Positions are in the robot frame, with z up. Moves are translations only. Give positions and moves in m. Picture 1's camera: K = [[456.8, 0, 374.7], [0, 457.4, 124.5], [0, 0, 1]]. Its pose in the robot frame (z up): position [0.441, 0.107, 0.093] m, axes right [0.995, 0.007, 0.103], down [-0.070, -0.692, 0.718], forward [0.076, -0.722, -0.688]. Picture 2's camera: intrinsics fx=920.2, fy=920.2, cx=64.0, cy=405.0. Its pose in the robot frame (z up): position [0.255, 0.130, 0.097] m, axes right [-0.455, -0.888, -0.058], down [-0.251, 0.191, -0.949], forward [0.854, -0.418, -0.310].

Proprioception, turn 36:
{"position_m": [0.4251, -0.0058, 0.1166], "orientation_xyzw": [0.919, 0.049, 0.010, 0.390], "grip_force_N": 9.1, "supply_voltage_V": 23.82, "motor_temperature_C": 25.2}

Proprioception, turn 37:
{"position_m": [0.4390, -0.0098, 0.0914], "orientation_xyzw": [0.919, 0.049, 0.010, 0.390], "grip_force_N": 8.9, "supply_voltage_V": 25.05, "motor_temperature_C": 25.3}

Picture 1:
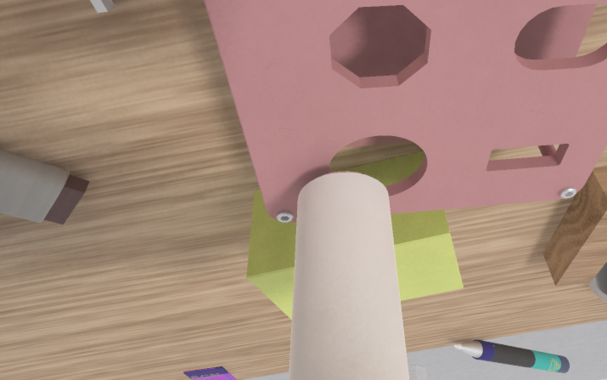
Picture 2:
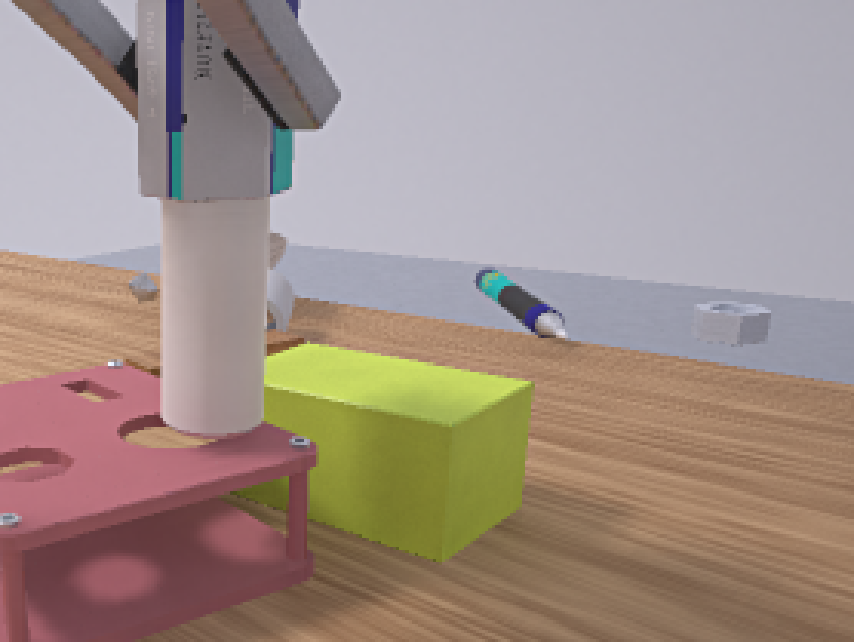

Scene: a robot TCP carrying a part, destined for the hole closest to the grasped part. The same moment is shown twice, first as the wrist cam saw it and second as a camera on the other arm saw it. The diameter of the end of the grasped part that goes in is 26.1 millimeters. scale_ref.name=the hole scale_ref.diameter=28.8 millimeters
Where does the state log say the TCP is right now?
[0.4390, -0.0098, 0.0914]

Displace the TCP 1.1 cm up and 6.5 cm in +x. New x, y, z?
[0.5040, -0.0098, 0.1024]

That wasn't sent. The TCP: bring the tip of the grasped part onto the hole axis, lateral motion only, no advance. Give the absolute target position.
[0.4495, -0.0038, 0.0914]
